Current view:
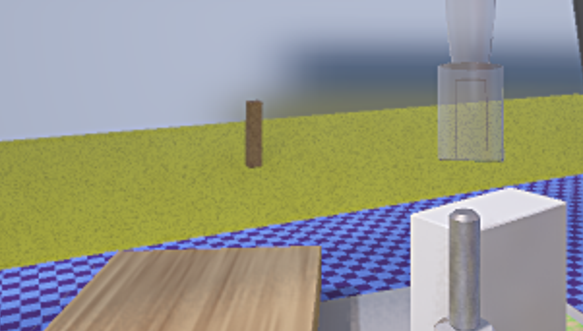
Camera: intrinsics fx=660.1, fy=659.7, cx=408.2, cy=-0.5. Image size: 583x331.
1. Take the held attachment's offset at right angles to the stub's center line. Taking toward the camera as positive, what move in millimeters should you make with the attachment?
10.2 mm
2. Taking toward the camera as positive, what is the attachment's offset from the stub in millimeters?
-10.2 mm
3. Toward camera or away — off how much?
10.2 mm away from the camera.
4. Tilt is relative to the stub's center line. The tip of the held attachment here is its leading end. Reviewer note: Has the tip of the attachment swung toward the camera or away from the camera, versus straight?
The tip has swung 12° toward the camera.
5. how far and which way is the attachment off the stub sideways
1.3 mm right
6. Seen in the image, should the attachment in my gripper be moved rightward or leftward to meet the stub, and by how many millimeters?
Leftward, 1.3 mm
